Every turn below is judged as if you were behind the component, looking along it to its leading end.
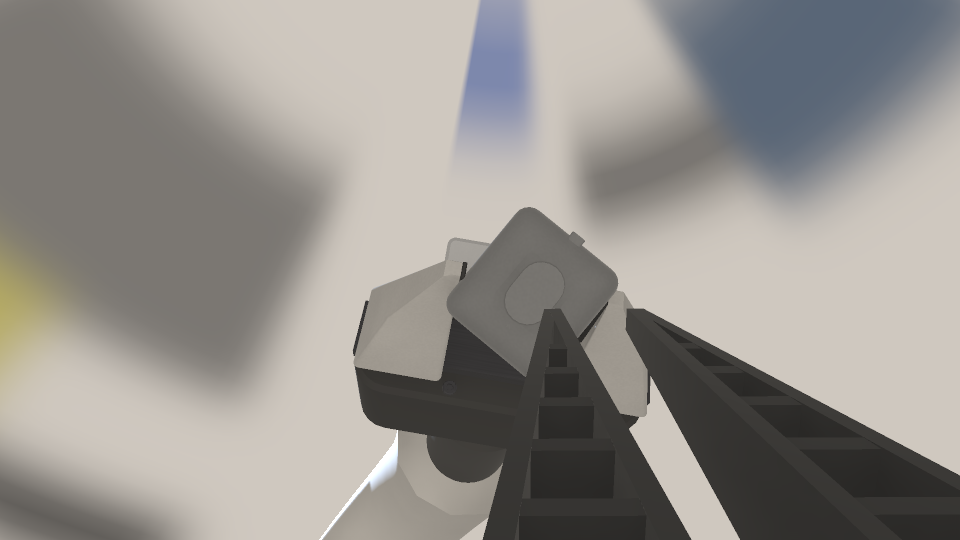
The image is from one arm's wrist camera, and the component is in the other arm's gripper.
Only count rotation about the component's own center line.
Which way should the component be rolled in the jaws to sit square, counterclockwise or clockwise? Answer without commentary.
clockwise
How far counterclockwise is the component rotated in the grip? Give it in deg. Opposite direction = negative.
+29.2
